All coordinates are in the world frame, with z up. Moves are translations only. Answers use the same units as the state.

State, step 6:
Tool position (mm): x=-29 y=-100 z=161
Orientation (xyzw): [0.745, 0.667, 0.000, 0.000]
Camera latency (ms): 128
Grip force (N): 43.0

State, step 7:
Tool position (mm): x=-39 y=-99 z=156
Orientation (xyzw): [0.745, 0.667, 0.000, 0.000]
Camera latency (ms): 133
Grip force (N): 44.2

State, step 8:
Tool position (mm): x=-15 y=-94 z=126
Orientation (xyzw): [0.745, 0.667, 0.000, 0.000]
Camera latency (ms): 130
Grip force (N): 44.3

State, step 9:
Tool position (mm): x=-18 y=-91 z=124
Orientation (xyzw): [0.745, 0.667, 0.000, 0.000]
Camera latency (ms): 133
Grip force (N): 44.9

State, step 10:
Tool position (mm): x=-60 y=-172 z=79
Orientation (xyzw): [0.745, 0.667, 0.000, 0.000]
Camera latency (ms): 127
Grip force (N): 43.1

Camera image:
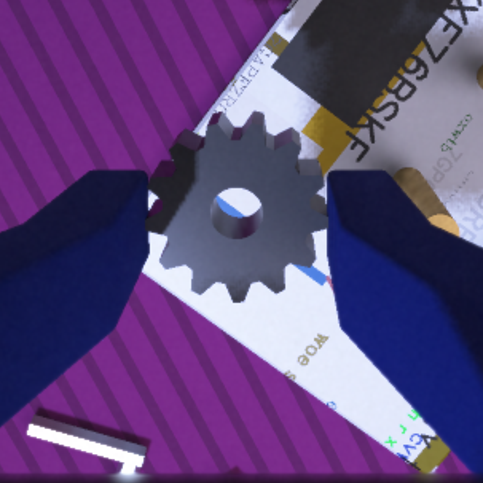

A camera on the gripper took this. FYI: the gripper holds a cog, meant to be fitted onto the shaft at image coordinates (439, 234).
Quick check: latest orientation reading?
[0.745, 0.667, 0.000, 0.000]
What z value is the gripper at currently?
79
